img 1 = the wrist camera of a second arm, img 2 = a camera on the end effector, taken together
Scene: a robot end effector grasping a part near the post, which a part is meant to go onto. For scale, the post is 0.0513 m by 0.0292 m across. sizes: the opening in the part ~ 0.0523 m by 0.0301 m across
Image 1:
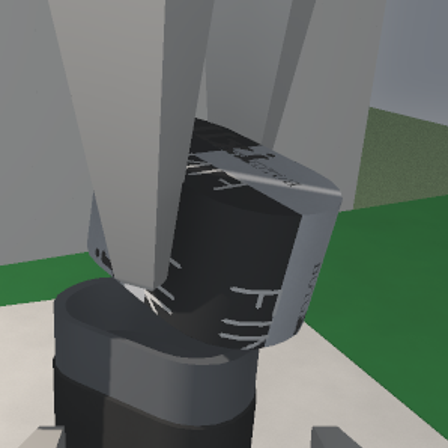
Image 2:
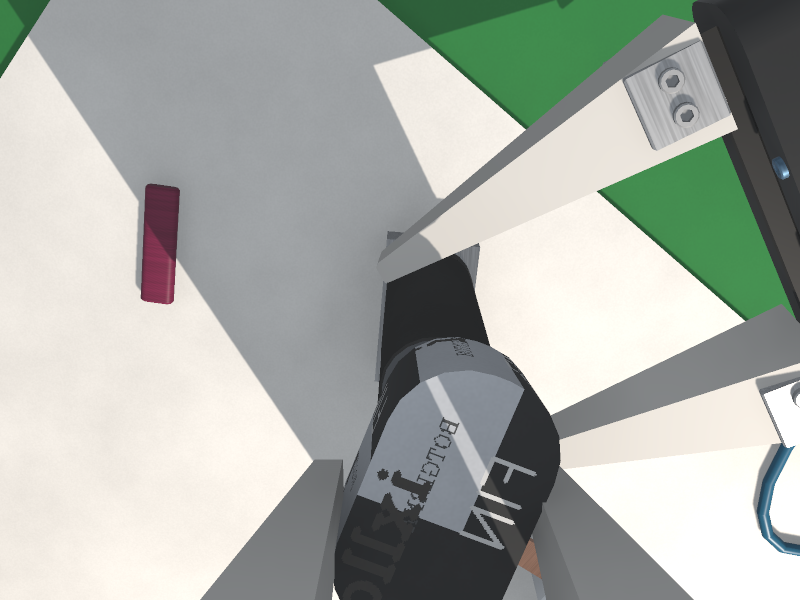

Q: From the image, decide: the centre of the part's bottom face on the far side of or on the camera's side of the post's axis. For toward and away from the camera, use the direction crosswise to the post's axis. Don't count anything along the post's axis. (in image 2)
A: Camera's side
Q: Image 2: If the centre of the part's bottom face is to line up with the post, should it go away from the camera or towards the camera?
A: Away
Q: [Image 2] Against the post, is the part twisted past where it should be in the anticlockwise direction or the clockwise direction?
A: clockwise
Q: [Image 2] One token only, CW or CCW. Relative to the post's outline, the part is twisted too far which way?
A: CW
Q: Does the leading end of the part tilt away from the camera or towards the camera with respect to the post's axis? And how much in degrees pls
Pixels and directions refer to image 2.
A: 9° away
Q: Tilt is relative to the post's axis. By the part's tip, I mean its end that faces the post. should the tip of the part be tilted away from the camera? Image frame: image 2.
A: no
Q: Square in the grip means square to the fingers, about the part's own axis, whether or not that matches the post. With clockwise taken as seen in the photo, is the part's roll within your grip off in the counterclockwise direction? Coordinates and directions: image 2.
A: No
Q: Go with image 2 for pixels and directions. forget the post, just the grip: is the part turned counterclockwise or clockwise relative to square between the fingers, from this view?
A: clockwise
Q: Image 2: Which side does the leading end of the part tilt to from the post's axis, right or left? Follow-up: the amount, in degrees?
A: 2° left
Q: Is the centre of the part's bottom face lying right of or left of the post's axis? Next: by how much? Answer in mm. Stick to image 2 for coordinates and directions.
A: 0 mm
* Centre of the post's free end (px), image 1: (153, 315)
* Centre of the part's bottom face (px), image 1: (190, 277)
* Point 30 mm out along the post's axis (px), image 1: (158, 192)
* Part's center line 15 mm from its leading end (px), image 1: (202, 217)
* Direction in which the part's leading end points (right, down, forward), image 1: [-0.16, 0.86, 0.49]
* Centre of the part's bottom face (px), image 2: (435, 457)
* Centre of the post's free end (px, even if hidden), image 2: (437, 464)
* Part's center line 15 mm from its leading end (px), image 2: (440, 484)
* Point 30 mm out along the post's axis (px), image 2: (443, 540)
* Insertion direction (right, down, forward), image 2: [0.01, -0.30, 0.95]
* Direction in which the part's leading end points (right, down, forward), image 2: [-0.01, -0.15, 0.99]
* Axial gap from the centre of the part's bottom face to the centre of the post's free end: 11 mm
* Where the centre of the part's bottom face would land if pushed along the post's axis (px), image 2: (433, 432)
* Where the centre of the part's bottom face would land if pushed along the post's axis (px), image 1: (187, 323)
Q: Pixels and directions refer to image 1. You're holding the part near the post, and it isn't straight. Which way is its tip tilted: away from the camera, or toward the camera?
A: away
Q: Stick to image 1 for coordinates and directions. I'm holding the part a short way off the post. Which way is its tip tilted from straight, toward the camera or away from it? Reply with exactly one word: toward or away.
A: away
